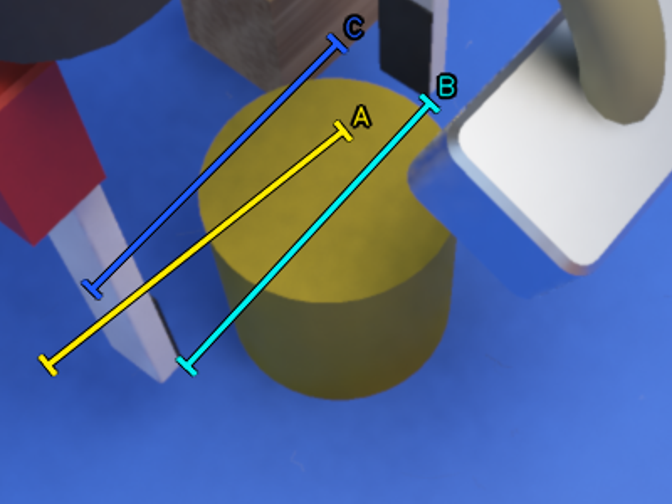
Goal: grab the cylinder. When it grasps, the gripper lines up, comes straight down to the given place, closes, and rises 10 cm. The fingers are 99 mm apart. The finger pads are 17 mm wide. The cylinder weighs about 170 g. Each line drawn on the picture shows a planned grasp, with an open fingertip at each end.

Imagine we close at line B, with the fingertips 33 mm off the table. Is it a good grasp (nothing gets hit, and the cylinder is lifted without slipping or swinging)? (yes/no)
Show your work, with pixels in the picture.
Open fingertips: [186, 366] and [429, 103]
Way in: clear.
The fingers overlap it by 28 mm from their tips.
Width at the pads: 61 mm
Once gripped, the pads press on it head-on.
Weight: about 170 g
Center of mass: [336, 247], 7 mm horizontally from the middle of where it's gripped
The pads can hold that.
Answer: yes
